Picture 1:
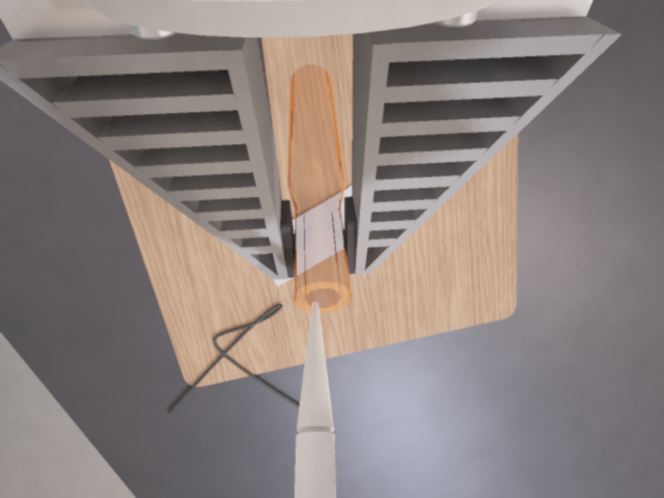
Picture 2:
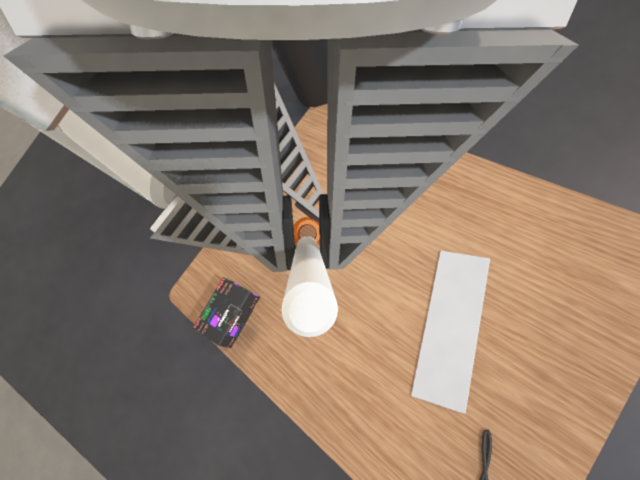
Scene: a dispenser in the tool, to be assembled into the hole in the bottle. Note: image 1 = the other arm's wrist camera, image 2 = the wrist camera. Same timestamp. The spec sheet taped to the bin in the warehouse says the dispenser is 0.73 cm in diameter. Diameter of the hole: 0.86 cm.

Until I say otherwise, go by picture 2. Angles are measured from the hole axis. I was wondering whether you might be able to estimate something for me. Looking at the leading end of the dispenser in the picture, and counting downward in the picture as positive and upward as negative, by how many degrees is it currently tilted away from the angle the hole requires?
-3°
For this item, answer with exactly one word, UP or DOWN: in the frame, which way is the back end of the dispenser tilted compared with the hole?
DOWN
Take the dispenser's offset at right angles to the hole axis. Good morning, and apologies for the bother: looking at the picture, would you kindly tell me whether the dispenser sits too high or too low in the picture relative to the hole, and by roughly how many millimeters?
Too low, by 2.4 mm
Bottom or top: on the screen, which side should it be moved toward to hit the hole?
top
